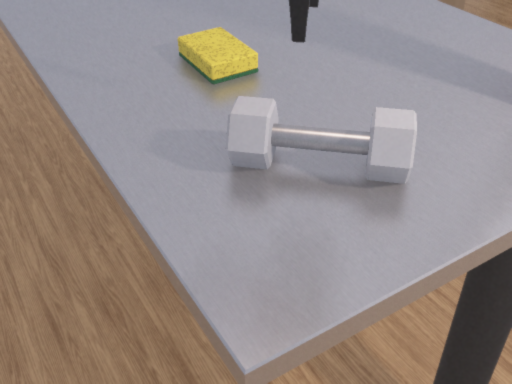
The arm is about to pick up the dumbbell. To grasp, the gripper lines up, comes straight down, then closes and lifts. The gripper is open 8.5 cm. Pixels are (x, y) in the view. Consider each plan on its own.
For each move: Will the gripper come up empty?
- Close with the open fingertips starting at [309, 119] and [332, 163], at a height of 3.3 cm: Yes.
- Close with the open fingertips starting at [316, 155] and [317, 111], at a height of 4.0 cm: Yes.
